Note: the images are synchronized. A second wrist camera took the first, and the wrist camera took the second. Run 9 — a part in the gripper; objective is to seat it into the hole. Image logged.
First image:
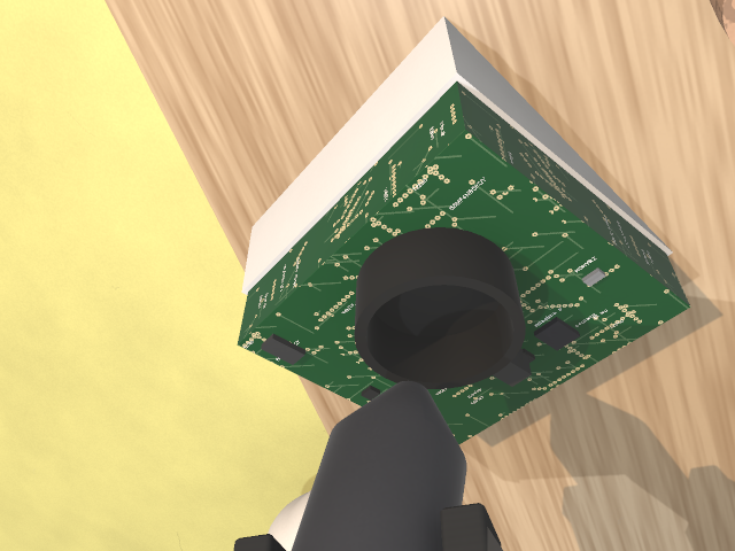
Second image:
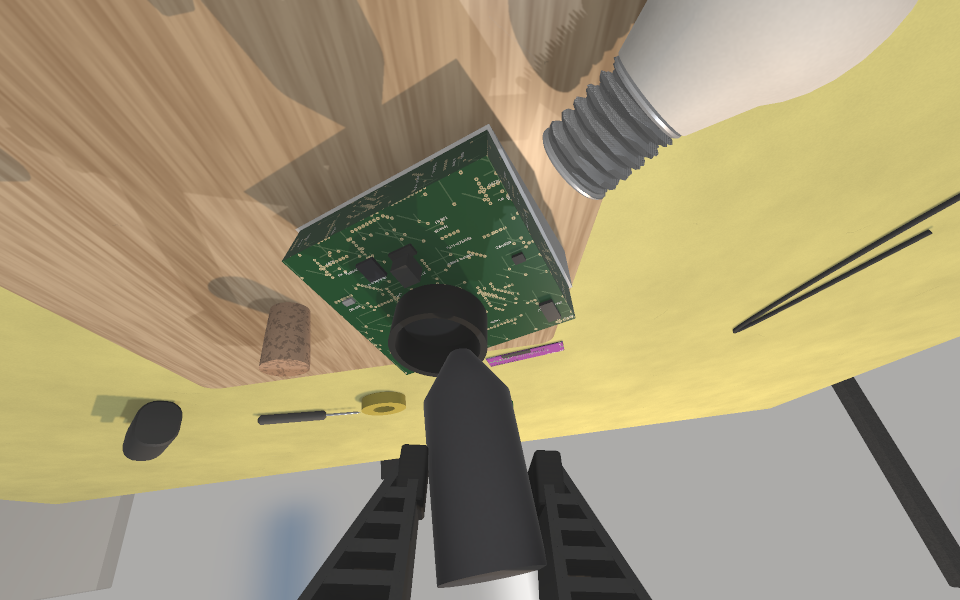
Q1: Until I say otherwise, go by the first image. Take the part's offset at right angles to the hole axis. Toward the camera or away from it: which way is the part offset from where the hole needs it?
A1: Away

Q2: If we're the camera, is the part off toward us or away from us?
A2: away from us

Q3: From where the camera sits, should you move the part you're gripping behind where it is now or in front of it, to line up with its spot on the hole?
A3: In front

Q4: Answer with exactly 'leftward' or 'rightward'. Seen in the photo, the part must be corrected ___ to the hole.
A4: rightward

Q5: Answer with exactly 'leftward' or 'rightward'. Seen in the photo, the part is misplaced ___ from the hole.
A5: leftward

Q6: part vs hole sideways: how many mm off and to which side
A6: 6.7 mm, left

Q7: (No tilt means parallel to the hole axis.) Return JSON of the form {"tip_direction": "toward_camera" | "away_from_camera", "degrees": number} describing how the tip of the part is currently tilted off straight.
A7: {"tip_direction": "away_from_camera", "degrees": 5}

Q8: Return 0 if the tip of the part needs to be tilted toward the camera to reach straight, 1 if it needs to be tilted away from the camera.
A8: 0

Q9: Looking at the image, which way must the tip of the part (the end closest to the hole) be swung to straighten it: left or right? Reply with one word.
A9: left
